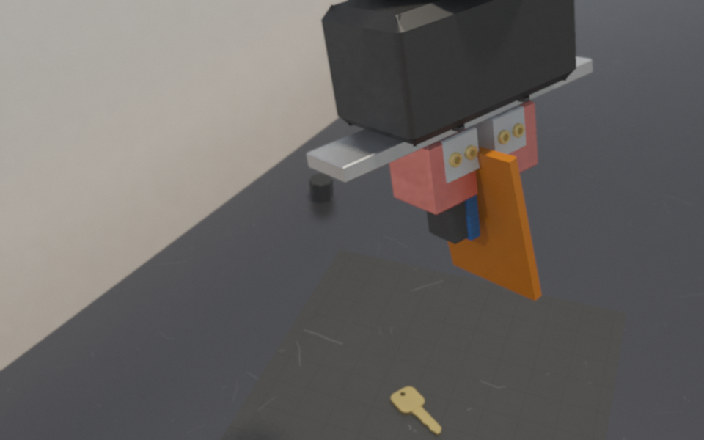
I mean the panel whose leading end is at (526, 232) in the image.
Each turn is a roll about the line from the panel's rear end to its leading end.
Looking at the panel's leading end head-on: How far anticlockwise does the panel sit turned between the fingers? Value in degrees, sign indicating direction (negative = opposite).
8
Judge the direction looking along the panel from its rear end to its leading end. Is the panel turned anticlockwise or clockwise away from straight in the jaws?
Clockwise
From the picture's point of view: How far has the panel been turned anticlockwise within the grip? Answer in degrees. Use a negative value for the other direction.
8
